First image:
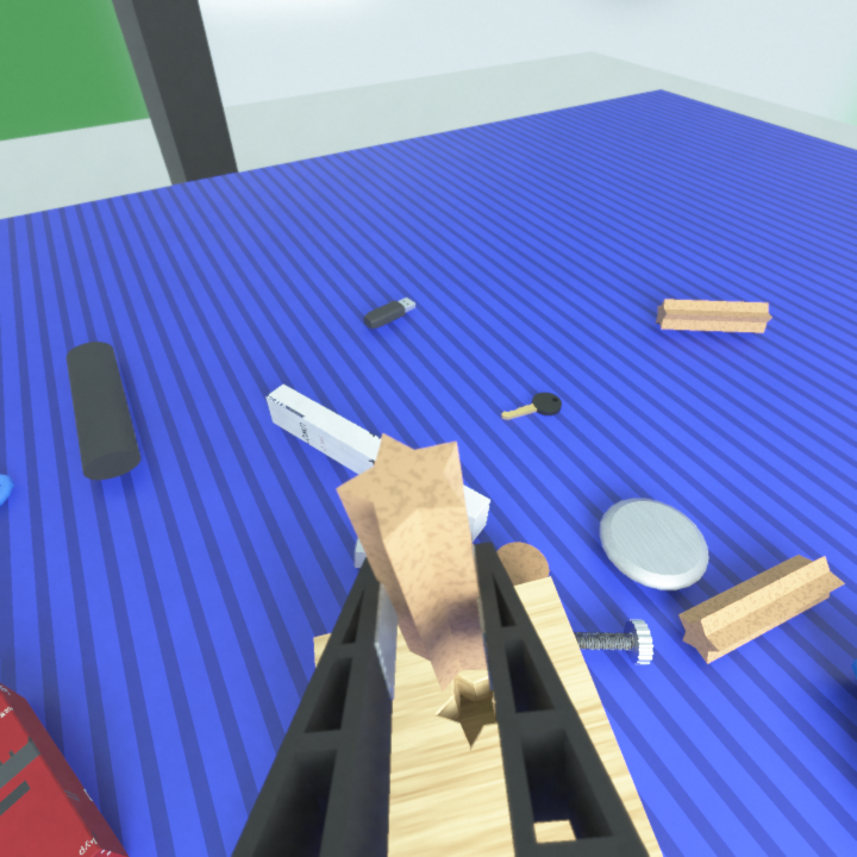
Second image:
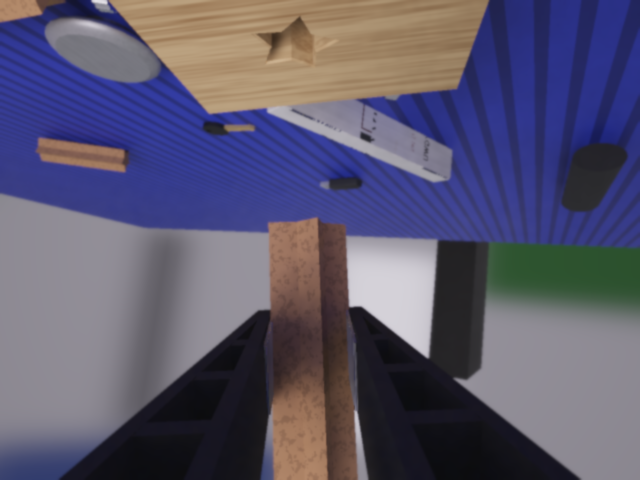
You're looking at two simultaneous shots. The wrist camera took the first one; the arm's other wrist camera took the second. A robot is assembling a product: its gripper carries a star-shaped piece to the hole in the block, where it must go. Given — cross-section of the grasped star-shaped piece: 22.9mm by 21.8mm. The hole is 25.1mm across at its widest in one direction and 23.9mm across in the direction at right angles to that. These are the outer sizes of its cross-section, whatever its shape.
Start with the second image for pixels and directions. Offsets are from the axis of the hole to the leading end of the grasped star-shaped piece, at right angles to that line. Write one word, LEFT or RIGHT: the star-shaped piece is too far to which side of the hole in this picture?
RIGHT
